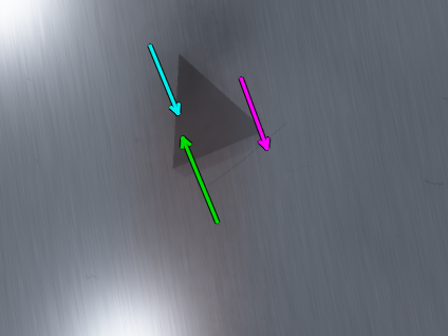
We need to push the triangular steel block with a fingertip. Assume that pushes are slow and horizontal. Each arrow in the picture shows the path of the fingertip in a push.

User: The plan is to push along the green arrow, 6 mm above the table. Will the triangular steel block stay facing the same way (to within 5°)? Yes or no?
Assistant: No
